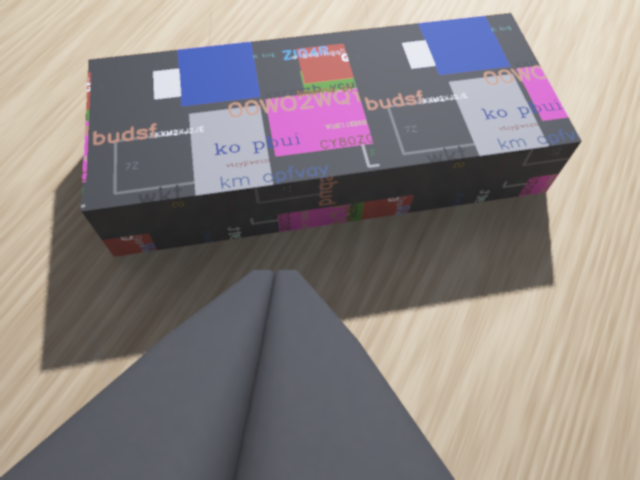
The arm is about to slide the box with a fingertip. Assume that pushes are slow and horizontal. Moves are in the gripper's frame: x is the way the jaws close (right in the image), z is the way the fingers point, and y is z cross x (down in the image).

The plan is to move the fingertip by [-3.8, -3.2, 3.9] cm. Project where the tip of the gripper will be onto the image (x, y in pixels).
[167, 146]

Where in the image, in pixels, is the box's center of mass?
[323, 127]

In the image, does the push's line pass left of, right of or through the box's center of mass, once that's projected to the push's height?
Left of it

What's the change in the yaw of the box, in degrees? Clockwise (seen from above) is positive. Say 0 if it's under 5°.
20
